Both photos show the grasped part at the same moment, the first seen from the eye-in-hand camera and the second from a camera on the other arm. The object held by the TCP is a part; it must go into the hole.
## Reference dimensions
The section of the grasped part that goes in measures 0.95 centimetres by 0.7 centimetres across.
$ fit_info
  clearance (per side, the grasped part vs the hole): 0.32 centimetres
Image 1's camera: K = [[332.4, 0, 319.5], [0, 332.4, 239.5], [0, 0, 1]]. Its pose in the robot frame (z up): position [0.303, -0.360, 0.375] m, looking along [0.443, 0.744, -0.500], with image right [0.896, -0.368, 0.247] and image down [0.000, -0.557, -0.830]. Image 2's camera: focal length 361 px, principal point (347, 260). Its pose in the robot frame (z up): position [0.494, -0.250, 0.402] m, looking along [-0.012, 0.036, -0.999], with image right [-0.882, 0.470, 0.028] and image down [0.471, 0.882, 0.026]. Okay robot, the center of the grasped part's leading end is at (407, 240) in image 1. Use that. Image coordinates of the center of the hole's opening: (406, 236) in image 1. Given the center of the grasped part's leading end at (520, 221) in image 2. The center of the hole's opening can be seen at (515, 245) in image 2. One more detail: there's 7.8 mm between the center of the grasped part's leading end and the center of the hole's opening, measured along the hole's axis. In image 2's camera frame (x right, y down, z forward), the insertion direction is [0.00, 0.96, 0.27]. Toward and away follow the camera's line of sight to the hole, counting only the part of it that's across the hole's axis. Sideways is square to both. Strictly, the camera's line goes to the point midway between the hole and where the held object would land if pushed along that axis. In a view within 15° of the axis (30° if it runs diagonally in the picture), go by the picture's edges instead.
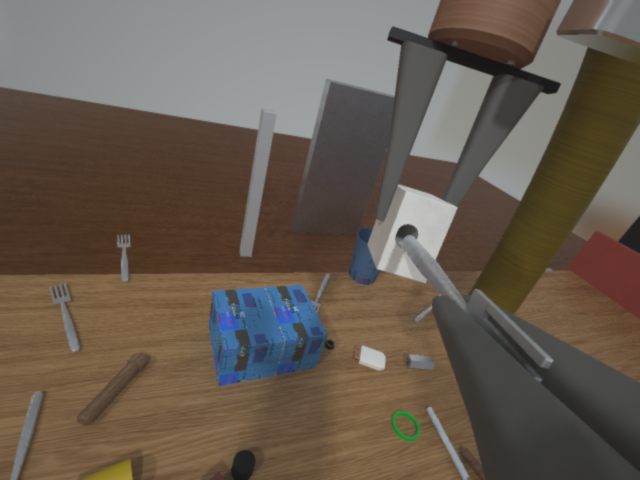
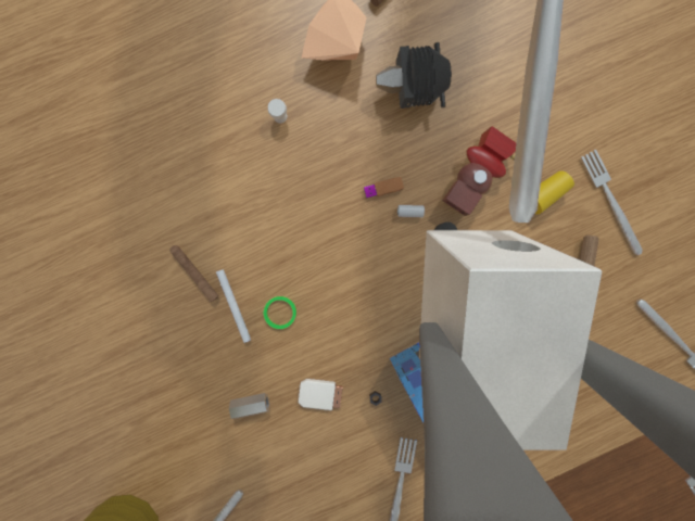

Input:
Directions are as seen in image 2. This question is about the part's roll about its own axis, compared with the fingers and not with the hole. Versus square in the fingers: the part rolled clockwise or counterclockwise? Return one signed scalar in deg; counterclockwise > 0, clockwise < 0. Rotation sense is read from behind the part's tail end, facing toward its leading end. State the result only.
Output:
-19

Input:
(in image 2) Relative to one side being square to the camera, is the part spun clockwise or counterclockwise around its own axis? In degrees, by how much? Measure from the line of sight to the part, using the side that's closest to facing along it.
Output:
Counterclockwise, 26°

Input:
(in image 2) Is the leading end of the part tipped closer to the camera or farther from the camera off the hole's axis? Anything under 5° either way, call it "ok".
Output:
ok

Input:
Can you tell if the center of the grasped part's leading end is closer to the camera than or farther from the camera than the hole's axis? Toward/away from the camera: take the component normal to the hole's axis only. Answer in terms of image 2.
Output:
Farther
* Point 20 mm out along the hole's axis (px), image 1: (414, 245)
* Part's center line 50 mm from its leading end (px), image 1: (431, 271)
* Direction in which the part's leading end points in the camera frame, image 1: [0.03, -0.27, 0.96]
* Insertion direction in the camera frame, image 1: [0.03, -0.28, 0.96]
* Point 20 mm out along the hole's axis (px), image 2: (523, 182)
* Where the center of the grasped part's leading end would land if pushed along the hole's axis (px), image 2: (517, 244)
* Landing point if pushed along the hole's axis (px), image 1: (404, 237)

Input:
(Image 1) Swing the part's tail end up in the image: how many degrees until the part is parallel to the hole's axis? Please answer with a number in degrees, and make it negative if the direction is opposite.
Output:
0

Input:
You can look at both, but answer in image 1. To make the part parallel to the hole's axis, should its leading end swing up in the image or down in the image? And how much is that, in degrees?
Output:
0°
